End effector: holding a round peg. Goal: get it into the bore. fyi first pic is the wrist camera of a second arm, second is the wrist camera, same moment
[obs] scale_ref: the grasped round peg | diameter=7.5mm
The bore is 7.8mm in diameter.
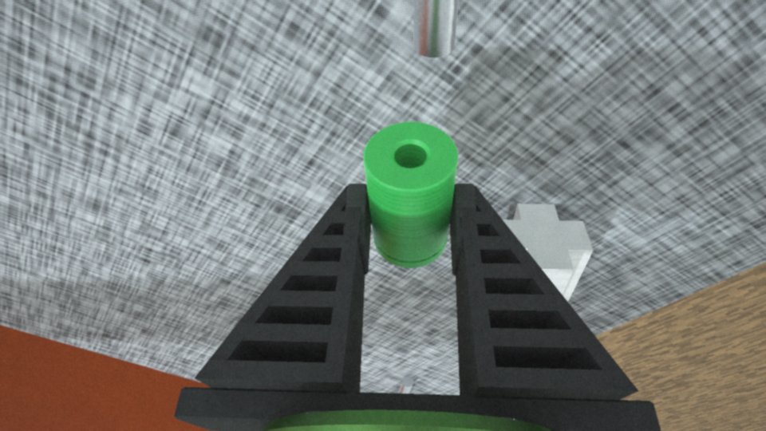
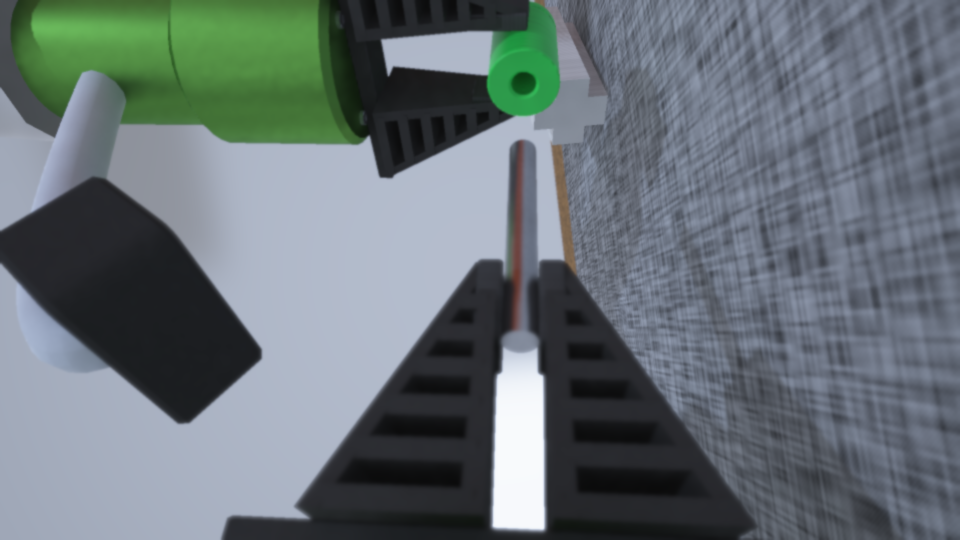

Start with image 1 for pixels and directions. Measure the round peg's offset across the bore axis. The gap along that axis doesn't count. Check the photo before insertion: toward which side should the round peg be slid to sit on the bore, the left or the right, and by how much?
The left, 4 mm

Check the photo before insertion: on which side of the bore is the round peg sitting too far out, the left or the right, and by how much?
The right, 4 mm
